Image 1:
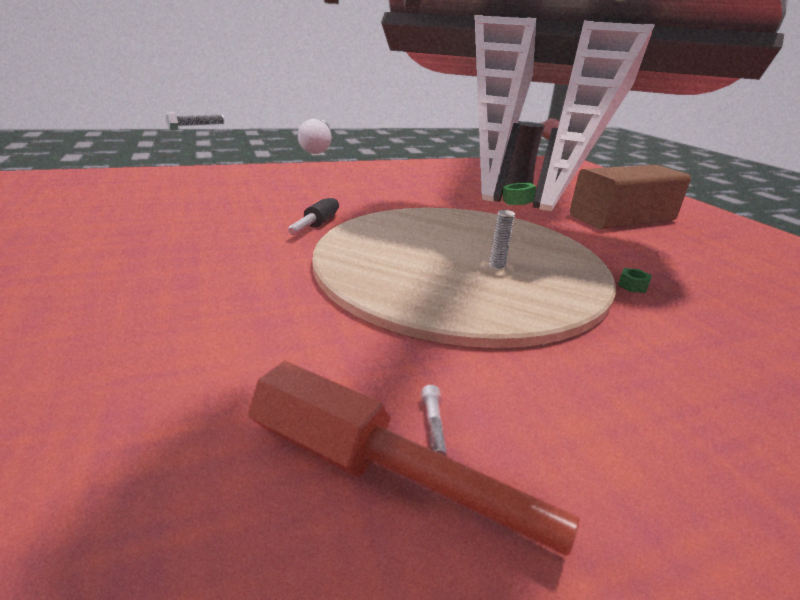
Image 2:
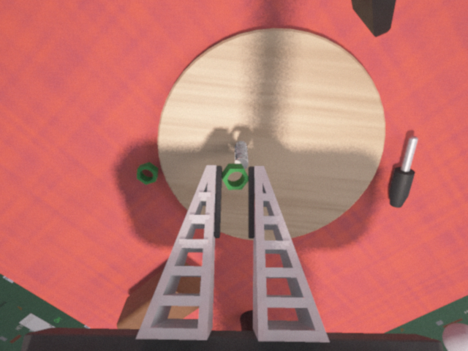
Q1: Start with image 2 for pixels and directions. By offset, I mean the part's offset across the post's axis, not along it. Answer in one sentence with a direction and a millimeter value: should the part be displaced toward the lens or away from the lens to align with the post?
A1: It should be displaced 3 mm toward the lens.
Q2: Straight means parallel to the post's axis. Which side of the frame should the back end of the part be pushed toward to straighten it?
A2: Left
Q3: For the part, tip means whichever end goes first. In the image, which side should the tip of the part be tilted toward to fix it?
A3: Right
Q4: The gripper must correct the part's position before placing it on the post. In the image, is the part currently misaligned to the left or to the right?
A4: To the left
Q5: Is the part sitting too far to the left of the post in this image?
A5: Yes
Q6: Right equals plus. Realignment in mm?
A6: 3 mm
